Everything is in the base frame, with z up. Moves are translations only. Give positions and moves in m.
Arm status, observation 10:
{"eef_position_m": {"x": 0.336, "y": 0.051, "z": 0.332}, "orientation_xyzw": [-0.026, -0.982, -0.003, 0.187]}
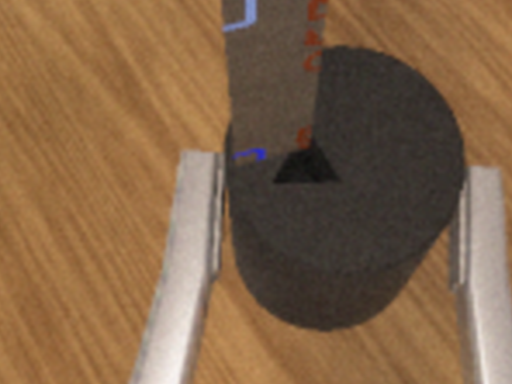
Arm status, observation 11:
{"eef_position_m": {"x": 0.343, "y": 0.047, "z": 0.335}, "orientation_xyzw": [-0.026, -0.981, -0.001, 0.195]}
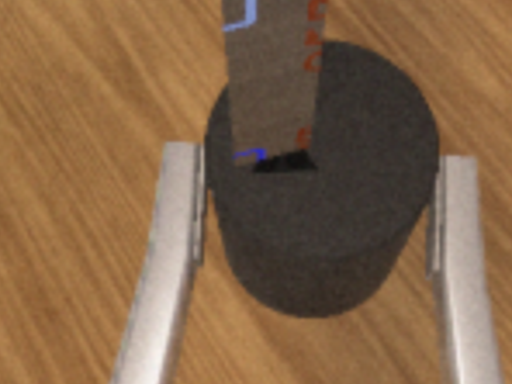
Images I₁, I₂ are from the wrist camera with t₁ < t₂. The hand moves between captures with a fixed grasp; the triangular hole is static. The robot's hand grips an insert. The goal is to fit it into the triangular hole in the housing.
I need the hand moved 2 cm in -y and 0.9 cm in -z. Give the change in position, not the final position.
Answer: {"x": 0.000, "y": -0.020, "z": -0.009}
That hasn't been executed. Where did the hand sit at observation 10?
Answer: {"x": 0.336, "y": 0.051, "z": 0.332}
